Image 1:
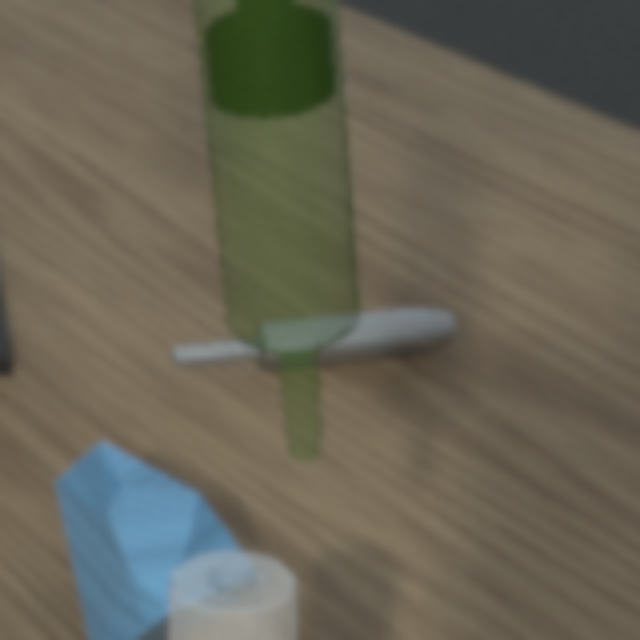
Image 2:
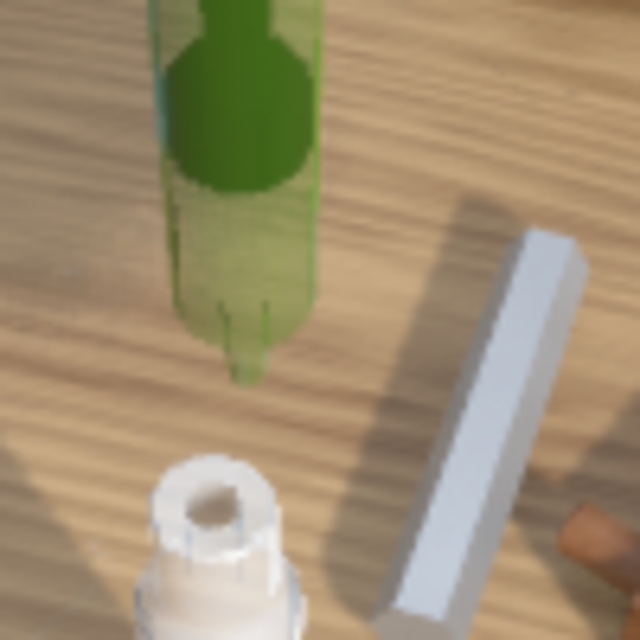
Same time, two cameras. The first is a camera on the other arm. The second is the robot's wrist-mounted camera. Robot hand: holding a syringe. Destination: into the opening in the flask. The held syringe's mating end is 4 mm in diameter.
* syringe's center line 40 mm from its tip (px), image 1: x=270, y=65
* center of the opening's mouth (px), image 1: x=233, y=579
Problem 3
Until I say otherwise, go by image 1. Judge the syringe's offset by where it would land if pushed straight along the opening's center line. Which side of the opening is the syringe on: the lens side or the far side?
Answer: the far side
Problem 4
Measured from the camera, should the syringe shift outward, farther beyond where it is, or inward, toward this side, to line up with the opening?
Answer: Inward
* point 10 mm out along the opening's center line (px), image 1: x=233, y=485
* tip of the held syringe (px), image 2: x=246, y=372
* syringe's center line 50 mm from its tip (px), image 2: x=236, y=32
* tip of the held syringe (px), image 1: x=305, y=452
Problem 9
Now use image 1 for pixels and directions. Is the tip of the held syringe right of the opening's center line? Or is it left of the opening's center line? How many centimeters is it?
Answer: right, 0.67 cm
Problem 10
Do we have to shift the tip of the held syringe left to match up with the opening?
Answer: yes
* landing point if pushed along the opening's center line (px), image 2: x=248, y=449
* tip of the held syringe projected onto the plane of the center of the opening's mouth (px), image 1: x=303, y=567
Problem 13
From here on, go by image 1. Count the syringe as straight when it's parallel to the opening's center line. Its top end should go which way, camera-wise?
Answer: Away from the camera.
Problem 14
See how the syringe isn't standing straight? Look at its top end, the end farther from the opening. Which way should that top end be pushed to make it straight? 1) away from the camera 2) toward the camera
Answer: 1
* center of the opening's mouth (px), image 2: x=212, y=505
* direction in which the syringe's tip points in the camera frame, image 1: [0.10, 0.87, 0.48]
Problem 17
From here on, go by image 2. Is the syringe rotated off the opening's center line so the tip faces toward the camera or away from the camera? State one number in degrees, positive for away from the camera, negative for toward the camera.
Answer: +9
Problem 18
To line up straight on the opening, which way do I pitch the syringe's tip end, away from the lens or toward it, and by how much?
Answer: Toward the lens, 9°
